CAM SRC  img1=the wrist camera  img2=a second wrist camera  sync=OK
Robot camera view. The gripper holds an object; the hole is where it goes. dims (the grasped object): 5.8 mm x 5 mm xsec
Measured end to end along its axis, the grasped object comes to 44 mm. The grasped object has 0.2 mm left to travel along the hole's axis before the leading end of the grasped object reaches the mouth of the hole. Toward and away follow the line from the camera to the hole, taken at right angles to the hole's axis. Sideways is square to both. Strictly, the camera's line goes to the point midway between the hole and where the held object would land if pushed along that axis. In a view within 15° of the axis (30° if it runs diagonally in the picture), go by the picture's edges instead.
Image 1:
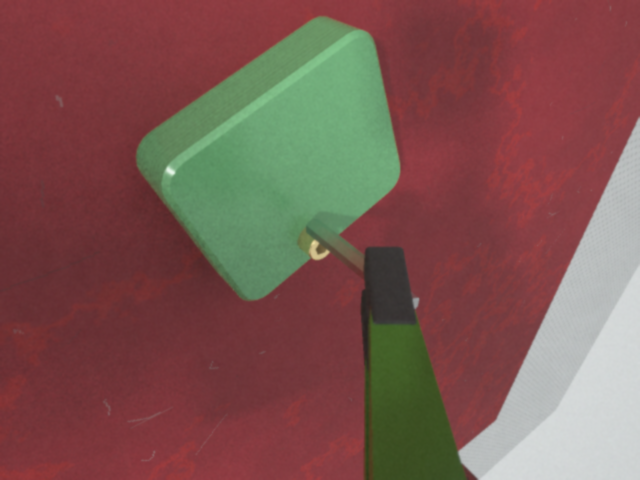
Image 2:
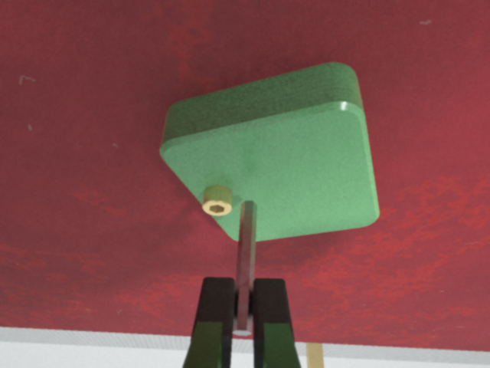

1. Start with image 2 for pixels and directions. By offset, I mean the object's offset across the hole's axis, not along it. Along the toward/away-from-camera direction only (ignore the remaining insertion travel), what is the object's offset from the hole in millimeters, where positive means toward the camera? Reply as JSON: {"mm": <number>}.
{"mm": 5.3}
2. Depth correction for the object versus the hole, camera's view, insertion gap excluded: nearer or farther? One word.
farther
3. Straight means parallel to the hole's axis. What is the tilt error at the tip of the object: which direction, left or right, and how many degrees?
Right, 2°
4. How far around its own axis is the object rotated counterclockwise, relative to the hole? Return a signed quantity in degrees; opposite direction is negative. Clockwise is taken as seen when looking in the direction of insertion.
-20
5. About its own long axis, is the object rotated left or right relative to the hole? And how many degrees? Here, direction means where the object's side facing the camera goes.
20 degrees right
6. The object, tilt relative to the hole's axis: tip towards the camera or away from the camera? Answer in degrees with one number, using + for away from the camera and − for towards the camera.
-1
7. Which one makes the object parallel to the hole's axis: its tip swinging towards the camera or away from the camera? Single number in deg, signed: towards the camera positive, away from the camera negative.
-1
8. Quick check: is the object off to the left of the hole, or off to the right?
It's off to the right.
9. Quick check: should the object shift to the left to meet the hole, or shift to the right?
It should shift to the left.
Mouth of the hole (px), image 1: (322, 247)
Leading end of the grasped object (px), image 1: (311, 225)
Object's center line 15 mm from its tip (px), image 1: (342, 250)
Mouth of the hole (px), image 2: (216, 209)
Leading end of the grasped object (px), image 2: (249, 203)
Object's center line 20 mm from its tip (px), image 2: (246, 256)
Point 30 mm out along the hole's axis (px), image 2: (210, 290)
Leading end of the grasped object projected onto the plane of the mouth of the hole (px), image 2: (249, 203)
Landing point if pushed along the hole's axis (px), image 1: (311, 224)
